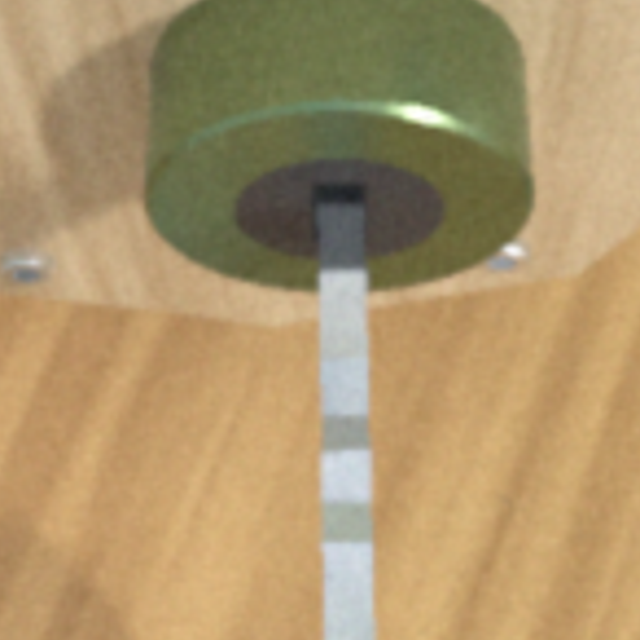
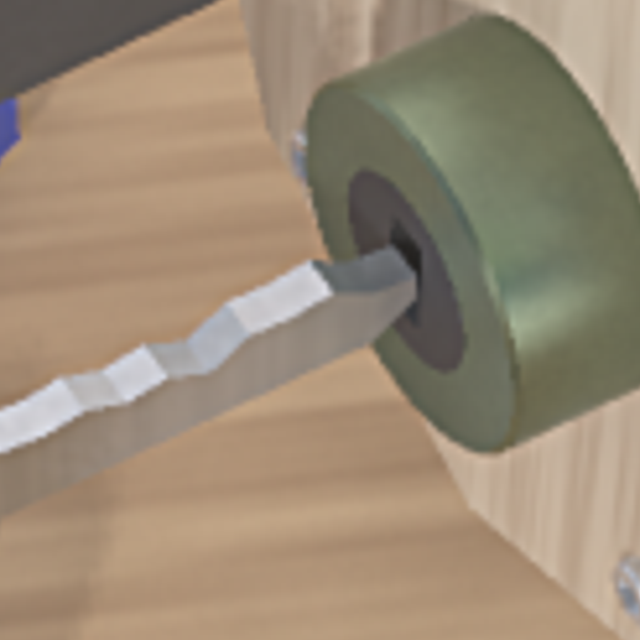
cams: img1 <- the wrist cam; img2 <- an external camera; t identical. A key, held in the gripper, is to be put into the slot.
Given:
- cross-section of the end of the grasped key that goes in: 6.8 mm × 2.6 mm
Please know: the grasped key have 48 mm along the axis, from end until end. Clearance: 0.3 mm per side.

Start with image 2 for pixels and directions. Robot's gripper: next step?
It's lined up and straight, so slide it straight in.
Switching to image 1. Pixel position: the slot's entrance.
(339, 212)
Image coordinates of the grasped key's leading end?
(340, 213)
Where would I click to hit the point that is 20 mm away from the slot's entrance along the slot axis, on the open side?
(342, 521)
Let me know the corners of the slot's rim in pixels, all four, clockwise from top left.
(310, 182), (366, 181), (366, 240), (314, 241)
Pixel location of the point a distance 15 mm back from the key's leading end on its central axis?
(345, 440)
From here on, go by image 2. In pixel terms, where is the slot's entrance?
(405, 271)
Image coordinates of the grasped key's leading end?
(404, 271)
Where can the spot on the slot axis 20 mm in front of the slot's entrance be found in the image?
(104, 410)
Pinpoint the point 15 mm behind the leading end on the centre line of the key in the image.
(180, 377)
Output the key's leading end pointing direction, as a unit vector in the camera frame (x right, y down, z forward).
[0.88, -0.40, 0.25]
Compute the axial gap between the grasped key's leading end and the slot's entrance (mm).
0.2 mm
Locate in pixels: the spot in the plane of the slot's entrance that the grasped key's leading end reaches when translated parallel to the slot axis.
(406, 270)
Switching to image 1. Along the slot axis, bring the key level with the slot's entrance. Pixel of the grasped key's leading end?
(340, 211)
